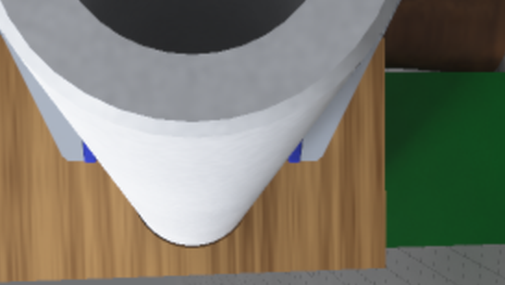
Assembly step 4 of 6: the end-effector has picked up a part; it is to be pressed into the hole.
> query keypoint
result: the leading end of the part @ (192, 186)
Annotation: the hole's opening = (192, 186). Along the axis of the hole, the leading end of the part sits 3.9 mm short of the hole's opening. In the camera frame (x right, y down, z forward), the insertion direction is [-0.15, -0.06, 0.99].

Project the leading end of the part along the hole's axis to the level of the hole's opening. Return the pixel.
(189, 186)
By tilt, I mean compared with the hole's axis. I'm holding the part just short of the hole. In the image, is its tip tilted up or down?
Down
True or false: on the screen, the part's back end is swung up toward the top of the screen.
True
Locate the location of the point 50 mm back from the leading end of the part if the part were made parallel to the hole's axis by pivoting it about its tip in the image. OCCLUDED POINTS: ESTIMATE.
(245, 186)
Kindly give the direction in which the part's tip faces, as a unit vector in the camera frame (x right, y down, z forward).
[0.00, 0.06, 1.00]
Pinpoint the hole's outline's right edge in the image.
(252, 186)
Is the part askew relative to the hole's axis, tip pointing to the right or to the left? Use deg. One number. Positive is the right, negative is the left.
9
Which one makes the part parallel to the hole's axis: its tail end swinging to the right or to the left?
Right
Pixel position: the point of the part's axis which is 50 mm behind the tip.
(192, 147)
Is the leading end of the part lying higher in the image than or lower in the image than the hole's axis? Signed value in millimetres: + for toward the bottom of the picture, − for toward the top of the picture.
0.0
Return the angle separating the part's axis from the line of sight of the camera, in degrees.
7°
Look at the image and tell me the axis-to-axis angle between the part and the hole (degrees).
11°
